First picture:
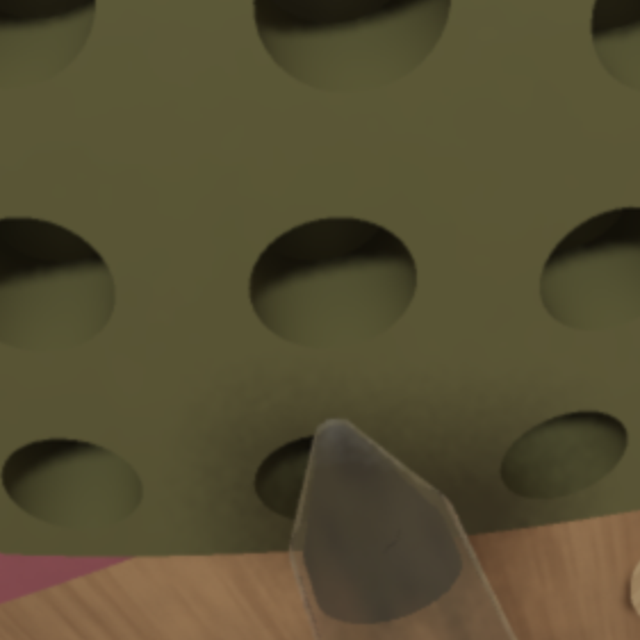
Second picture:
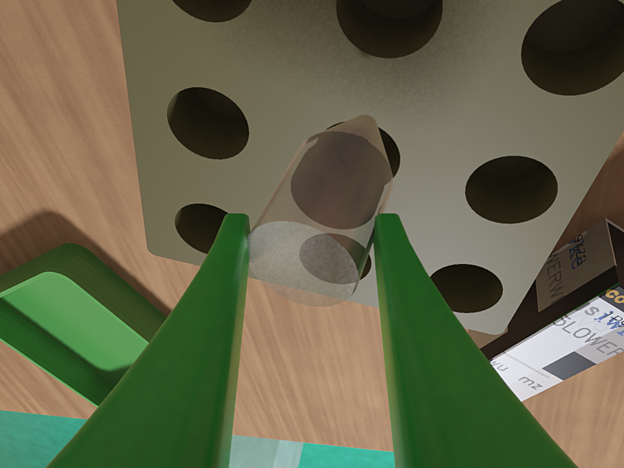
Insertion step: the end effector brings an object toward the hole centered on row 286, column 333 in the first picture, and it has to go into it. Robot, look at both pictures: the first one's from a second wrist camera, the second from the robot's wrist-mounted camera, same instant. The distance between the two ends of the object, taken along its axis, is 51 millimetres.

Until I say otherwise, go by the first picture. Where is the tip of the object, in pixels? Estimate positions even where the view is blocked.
(334, 431)

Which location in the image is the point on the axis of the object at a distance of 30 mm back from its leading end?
(393, 589)

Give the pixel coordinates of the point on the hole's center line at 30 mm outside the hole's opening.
(365, 435)

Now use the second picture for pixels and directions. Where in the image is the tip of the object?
(365, 124)

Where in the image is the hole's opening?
(356, 157)

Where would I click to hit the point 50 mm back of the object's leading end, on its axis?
(301, 263)

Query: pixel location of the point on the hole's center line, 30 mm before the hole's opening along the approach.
(339, 228)

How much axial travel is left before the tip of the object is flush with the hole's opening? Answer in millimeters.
11.2 mm

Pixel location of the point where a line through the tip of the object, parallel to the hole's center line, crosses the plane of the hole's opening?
(371, 100)

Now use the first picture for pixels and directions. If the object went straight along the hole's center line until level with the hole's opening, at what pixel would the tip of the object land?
(324, 380)

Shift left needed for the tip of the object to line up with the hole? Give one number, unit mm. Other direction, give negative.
-4.0

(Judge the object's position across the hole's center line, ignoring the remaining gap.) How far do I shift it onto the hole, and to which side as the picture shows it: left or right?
4.0 mm to the right

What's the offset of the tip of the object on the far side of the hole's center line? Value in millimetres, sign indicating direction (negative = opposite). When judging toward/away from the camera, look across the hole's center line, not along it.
19.1

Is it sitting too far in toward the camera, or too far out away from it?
Too far out away from it

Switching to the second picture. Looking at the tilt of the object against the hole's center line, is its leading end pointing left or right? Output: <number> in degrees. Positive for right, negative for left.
7

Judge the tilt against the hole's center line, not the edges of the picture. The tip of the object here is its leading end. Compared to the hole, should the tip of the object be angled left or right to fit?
Left.
